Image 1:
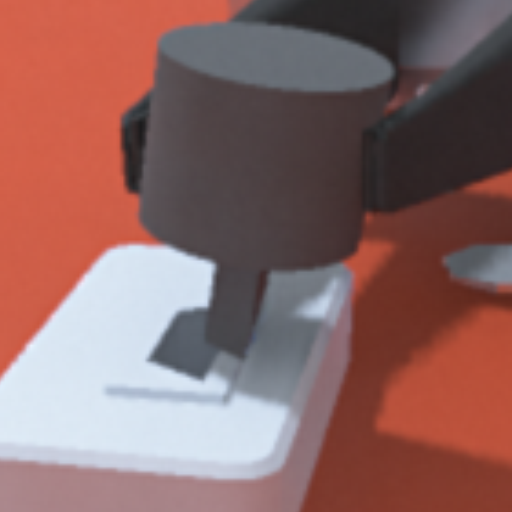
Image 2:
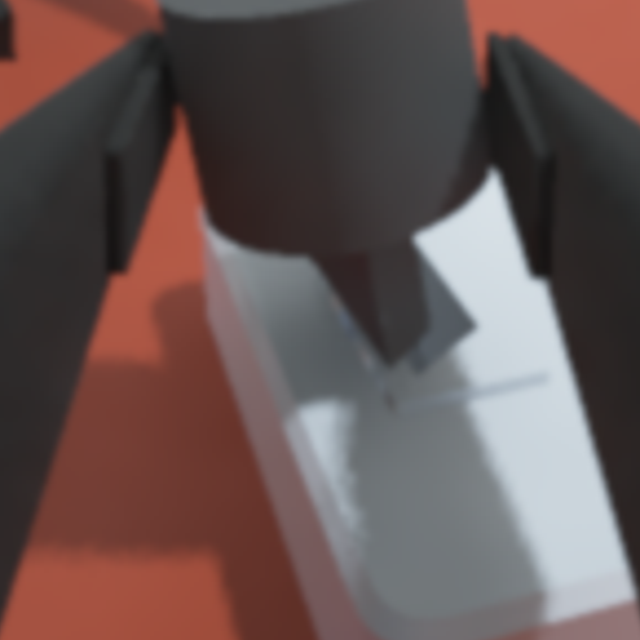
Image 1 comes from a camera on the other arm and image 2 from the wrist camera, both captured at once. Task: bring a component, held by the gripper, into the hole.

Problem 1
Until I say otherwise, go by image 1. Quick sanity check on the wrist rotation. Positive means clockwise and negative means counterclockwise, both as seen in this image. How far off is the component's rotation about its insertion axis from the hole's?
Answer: -3°
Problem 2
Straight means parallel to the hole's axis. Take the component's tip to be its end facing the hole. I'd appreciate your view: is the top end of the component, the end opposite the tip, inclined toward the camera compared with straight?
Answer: Yes
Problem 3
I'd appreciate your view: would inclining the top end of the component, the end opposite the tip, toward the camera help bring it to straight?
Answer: No
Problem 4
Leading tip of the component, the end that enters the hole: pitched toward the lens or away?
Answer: Away
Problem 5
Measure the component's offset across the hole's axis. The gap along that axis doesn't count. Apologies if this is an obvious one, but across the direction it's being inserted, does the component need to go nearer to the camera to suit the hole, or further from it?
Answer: nearer
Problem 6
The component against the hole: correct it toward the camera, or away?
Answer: toward the camera
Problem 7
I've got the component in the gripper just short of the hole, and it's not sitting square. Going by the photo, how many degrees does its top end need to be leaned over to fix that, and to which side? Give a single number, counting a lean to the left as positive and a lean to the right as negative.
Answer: 7°
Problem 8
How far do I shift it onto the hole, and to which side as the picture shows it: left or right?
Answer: 7 mm to the left
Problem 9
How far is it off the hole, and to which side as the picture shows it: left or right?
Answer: 7 mm to the right
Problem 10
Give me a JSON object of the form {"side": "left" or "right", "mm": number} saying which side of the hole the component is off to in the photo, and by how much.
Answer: {"side": "right", "mm": 7}
